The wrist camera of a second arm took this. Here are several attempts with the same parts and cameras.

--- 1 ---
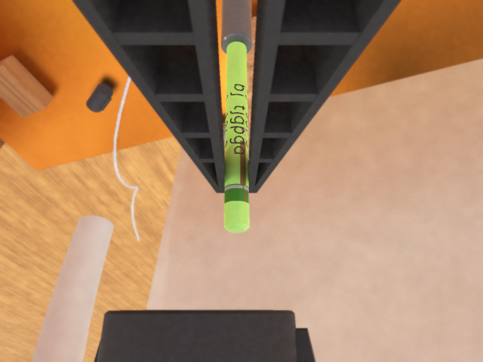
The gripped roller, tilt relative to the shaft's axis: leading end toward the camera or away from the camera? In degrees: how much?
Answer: 0.1 degrees toward

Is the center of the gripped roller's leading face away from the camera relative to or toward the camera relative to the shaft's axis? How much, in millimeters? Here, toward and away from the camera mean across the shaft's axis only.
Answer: 9.1 mm away
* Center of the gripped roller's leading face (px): (202, 310)
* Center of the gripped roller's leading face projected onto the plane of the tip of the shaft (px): (205, 237)
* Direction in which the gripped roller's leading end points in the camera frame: [0.00, -0.92, 0.40]
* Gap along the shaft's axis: 20.7 mm

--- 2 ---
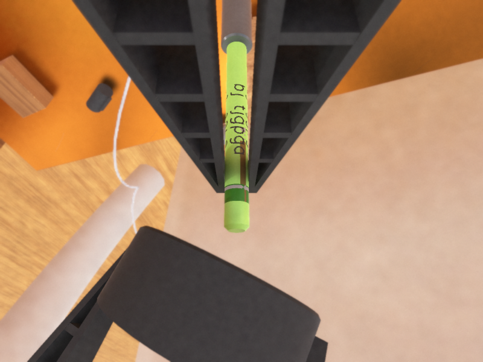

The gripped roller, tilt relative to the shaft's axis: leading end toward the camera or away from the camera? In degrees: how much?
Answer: 2.7 degrees toward

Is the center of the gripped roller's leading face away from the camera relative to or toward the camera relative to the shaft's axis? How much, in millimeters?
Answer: 1.1 mm toward
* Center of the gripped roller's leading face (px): (228, 270)
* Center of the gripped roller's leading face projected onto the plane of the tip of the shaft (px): (228, 229)
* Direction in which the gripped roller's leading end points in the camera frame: [0.44, -0.84, 0.32]
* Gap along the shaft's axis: 11.1 mm

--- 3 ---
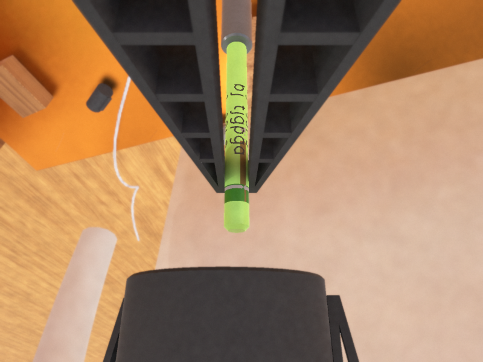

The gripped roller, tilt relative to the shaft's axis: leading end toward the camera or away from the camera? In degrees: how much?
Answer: 0.1 degrees away

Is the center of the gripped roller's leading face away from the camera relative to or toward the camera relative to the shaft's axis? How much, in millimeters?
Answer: 1.2 mm away
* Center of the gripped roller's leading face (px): (226, 279)
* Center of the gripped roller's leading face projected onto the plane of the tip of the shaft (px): (227, 231)
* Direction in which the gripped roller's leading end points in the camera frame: [0.00, -0.92, 0.40]
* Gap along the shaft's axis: 13.0 mm

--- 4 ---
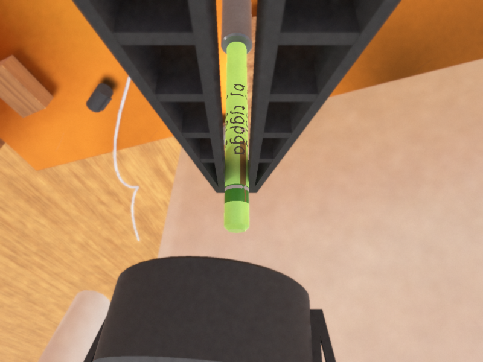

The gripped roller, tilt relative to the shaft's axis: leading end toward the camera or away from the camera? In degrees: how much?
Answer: 14.0 degrees away

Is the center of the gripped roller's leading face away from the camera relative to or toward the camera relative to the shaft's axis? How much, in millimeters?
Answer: 4.7 mm away
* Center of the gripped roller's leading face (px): (213, 293)
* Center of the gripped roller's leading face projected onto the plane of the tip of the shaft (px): (215, 234)
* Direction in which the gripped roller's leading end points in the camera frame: [0.07, -0.79, 0.61]
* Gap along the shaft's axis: 16.4 mm

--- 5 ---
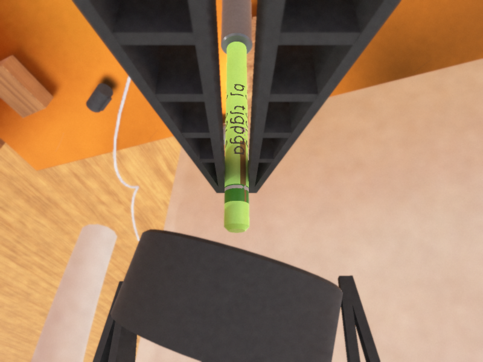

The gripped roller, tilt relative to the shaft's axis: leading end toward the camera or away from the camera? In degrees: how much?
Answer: 2.9 degrees toward

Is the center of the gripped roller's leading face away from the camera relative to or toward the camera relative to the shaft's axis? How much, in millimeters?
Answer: 4.6 mm toward
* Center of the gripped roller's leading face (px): (240, 262)
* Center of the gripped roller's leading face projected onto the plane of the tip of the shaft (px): (240, 226)
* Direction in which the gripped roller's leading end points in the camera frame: [0.28, -0.90, 0.34]
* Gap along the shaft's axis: 9.3 mm

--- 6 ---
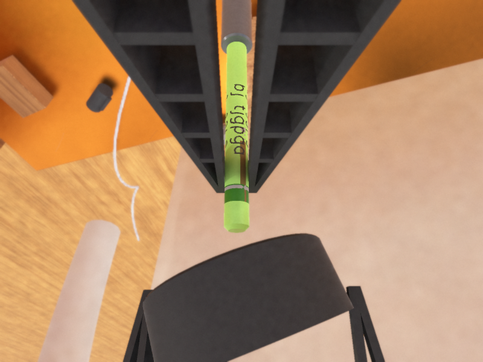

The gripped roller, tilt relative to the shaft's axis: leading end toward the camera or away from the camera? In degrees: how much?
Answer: 4.9 degrees away

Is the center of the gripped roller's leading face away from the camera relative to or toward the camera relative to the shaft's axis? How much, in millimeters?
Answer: 4.8 mm away
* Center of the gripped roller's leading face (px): (234, 272)
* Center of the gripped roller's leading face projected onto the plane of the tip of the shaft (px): (234, 234)
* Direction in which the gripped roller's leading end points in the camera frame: [-0.34, -0.83, 0.45]
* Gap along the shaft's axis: 10.9 mm

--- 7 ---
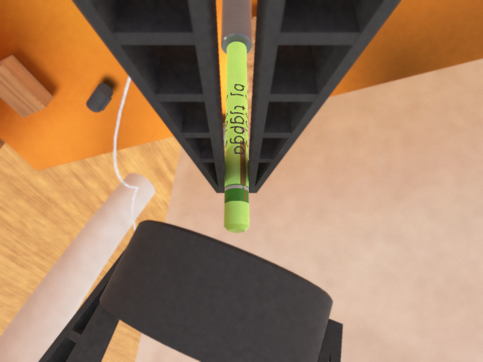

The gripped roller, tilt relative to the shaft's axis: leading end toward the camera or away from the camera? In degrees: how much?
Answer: 1.7 degrees toward

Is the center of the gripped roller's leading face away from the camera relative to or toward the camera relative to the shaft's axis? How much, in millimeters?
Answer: 4.8 mm toward
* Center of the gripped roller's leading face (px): (233, 261)
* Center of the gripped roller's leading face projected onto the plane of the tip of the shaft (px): (233, 226)
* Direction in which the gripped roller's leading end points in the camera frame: [0.37, -0.86, 0.35]
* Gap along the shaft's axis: 9.2 mm
